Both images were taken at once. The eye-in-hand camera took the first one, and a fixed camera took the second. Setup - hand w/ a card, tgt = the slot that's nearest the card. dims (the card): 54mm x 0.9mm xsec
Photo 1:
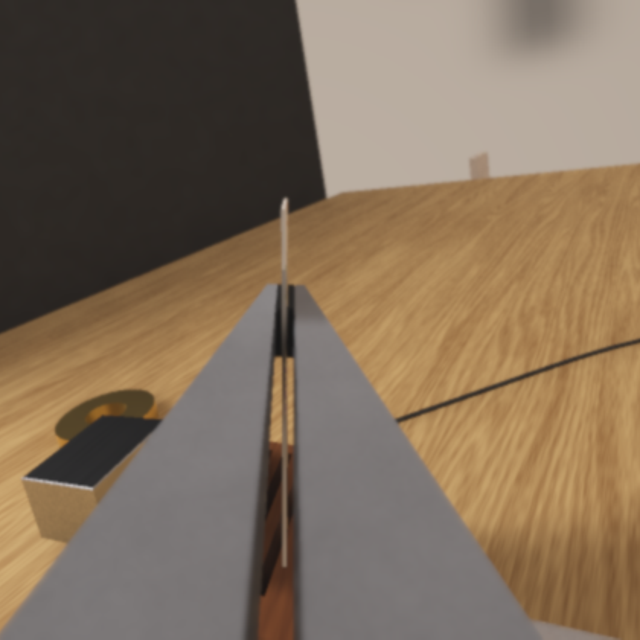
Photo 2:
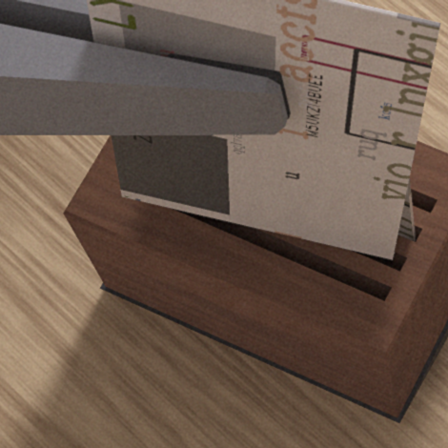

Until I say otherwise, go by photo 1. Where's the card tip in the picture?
(285,501)
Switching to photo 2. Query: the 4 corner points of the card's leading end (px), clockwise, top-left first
(130,194), (386,254), (385,258), (128,198)
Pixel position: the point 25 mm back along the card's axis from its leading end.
(258,169)
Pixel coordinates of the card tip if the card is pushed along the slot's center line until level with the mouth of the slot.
(260,236)
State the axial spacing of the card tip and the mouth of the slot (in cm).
0.47
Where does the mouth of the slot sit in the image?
(260,238)
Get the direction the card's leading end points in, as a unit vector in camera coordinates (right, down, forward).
[-0.08, 0.33, 0.94]
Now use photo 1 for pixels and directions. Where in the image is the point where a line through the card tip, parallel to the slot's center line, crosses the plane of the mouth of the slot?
(285,514)
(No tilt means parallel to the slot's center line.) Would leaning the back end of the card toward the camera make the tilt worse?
No
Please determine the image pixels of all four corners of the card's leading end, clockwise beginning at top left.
(285,456), (287,456), (286,563), (282,563)
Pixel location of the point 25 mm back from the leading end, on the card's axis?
(285,420)
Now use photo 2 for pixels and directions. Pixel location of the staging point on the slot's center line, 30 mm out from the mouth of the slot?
(238,170)
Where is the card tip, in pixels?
(257,226)
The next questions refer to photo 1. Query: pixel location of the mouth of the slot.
(287,514)
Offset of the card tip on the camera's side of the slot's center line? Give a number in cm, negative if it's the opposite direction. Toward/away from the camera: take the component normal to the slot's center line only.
0.00
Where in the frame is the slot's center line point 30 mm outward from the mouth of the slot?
(289,425)
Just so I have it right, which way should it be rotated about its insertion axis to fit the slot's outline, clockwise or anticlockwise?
Clockwise
